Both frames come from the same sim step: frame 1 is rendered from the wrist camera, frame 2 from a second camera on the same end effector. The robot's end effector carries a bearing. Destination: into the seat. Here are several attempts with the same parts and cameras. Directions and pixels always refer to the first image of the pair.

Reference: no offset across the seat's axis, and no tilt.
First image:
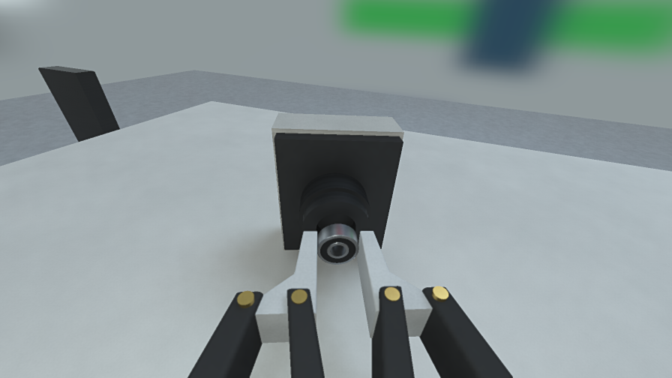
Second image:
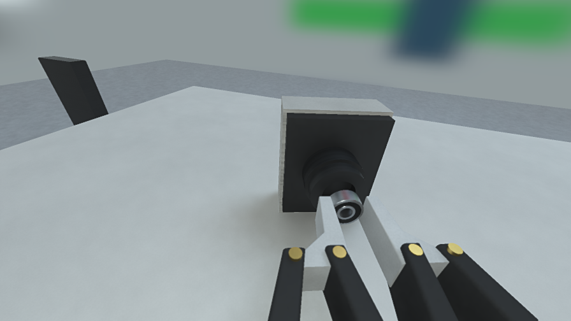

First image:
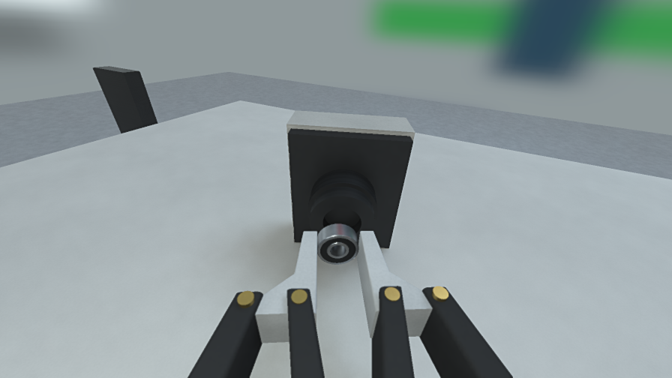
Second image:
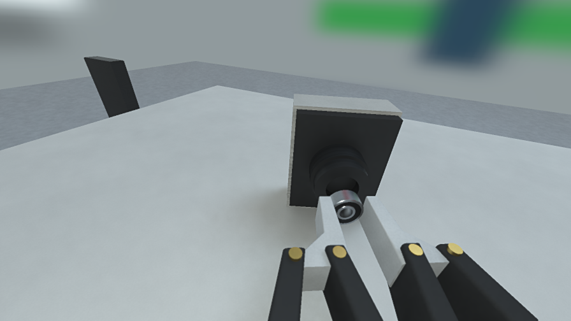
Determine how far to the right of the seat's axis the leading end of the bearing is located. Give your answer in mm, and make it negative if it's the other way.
-2
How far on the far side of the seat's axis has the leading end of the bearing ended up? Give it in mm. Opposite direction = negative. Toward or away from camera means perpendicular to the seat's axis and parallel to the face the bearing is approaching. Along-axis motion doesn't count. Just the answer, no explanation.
0

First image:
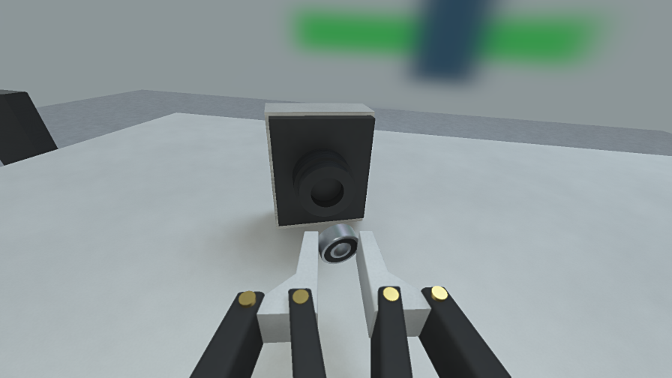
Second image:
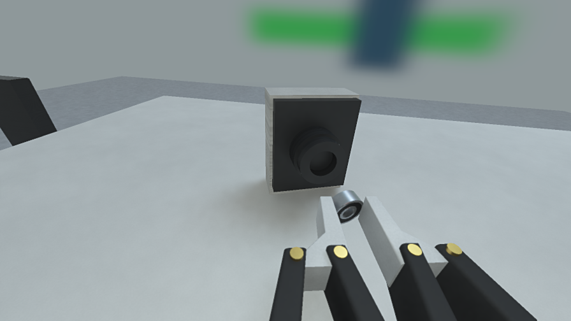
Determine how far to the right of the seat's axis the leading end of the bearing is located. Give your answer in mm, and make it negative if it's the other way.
-4
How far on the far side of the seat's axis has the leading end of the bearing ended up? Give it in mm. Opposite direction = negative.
+2

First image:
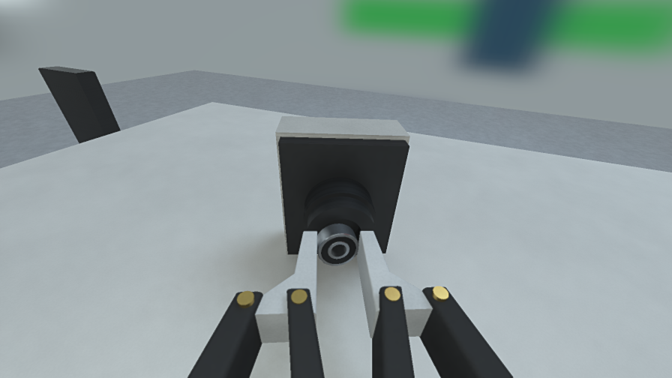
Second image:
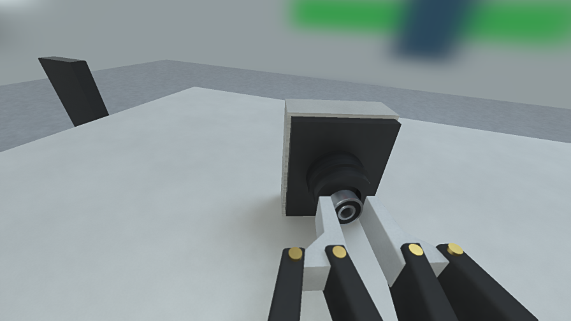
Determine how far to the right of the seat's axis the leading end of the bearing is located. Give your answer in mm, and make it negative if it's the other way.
-3
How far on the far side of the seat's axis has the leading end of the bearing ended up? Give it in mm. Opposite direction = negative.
-1

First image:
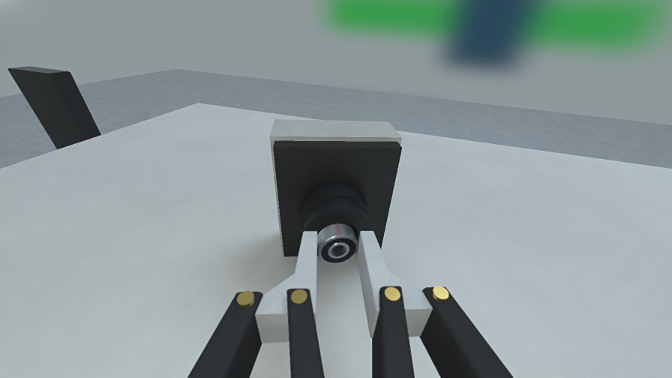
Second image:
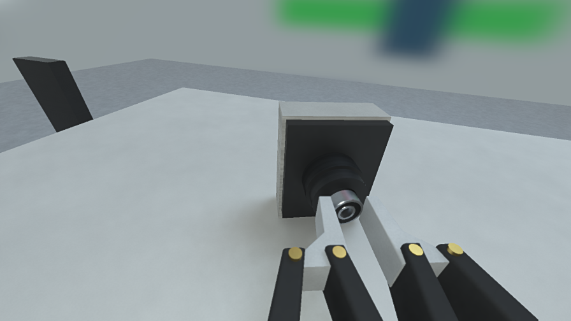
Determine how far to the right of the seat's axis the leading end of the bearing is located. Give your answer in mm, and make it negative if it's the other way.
-1
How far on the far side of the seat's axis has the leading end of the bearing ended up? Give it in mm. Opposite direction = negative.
-3

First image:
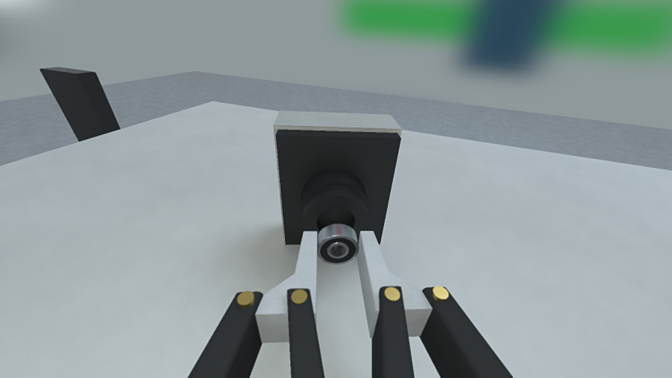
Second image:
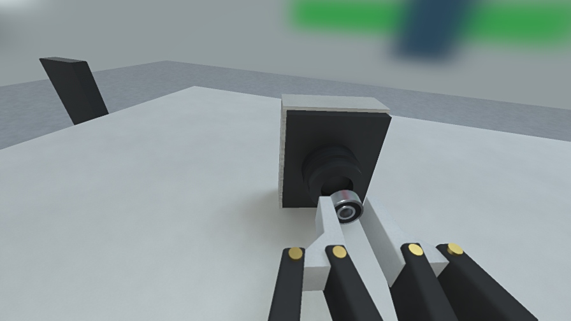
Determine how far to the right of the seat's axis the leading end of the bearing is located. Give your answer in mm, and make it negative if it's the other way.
0
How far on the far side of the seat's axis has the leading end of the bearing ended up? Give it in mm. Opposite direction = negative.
0
